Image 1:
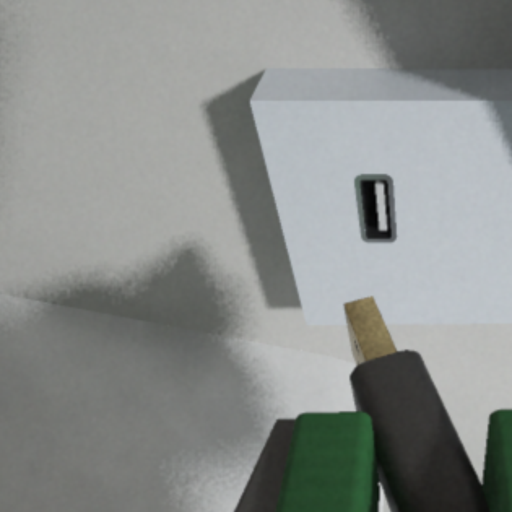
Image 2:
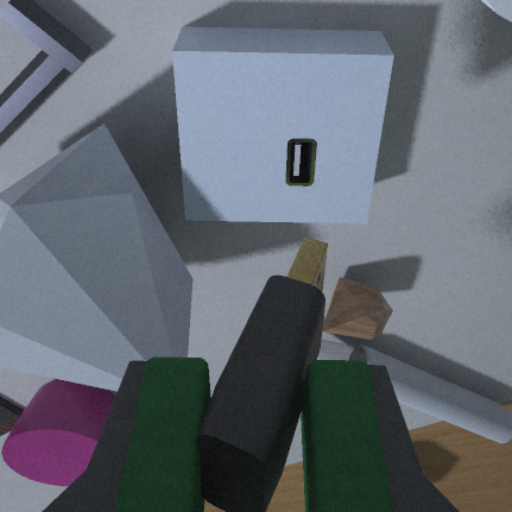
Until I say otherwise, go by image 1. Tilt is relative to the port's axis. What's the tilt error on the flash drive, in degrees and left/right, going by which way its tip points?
21.3° left

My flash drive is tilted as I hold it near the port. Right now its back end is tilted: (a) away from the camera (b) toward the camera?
a

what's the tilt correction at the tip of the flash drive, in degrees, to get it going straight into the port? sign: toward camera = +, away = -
-2.3°

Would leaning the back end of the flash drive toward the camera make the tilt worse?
No
